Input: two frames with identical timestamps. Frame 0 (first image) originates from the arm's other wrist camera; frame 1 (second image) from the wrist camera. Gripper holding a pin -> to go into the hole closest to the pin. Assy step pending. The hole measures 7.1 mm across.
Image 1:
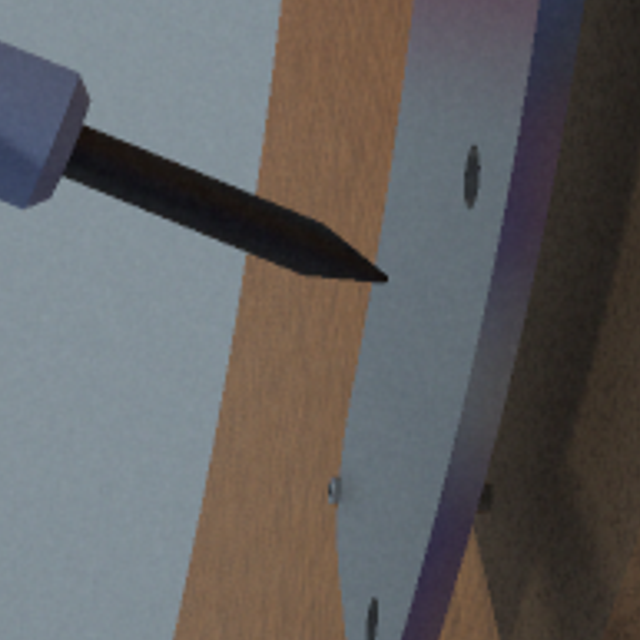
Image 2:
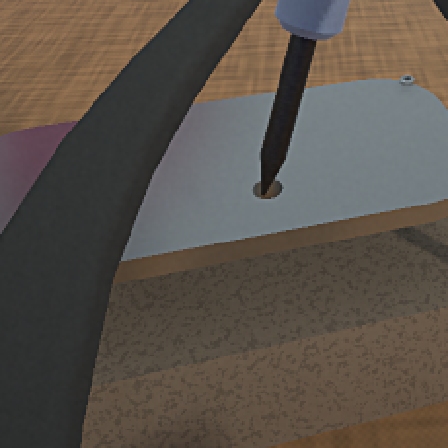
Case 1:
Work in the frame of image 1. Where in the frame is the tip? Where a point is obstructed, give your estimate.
(386, 280)

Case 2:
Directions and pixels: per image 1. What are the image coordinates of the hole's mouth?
(471, 177)

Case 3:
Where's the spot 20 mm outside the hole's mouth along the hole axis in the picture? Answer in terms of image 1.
(296, 166)

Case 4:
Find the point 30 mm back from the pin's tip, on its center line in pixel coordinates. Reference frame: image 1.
(111, 166)

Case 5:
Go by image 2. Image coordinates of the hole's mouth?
(267, 188)

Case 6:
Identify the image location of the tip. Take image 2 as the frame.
(263, 194)

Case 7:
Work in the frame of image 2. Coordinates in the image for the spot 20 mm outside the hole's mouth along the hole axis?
(264, 108)

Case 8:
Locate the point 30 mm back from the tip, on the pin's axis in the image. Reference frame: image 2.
(300, 51)

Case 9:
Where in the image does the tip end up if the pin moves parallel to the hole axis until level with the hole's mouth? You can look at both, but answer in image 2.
(265, 248)

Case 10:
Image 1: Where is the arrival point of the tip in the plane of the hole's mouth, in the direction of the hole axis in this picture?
(501, 286)

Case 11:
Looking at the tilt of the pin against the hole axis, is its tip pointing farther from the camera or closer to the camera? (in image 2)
Closer

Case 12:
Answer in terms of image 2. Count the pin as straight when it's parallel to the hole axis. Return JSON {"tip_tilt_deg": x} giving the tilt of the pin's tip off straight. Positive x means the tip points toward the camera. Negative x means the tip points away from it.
{"tip_tilt_deg": 6}

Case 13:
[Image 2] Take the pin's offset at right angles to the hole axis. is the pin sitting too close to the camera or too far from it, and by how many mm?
too close to the camera, 19.4 mm

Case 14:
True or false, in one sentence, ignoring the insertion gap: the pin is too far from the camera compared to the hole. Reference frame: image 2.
False, it is not too far from the camera.

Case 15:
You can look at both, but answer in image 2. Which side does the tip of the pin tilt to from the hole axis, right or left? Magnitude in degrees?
Left, 17°

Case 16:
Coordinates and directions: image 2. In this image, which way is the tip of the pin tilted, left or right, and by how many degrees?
Left, 17 degrees
